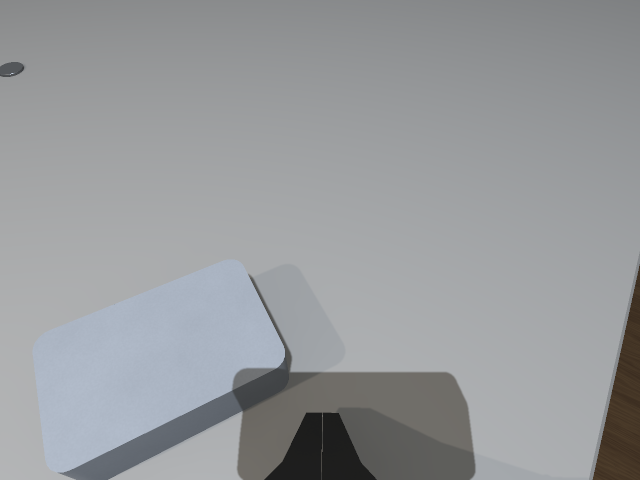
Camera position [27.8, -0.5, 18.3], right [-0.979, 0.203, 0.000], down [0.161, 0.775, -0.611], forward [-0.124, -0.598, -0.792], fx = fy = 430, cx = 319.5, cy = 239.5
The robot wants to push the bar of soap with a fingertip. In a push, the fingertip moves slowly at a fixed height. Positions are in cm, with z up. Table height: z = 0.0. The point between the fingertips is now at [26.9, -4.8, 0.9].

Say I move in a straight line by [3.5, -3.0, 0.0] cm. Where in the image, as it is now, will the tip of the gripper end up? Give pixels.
[226, 367]

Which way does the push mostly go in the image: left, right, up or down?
left

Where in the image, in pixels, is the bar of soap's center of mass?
[167, 361]

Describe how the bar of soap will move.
It slides, and turns counterclockwise by about 15° (seen from above).
